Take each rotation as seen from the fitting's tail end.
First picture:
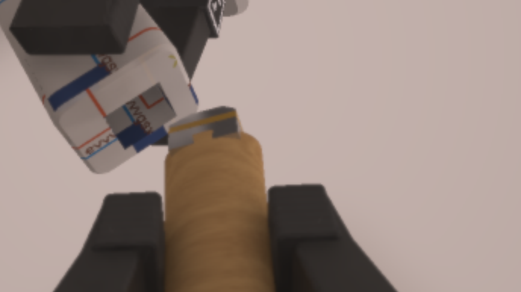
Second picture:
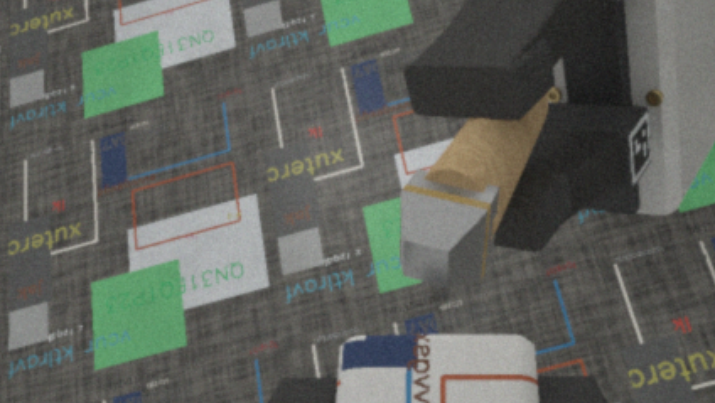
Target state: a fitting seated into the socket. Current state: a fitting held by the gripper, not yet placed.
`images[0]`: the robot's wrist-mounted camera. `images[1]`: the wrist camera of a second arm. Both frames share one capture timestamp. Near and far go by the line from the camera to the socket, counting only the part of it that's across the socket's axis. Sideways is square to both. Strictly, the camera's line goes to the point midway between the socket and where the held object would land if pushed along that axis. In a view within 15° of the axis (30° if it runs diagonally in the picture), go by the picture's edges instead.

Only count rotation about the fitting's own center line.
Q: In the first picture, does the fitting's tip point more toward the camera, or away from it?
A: away
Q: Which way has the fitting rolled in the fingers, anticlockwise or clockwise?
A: anticlockwise
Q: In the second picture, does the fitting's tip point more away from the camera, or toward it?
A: toward
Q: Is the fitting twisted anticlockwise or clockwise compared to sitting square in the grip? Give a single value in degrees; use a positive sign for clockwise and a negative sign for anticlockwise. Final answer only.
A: -15
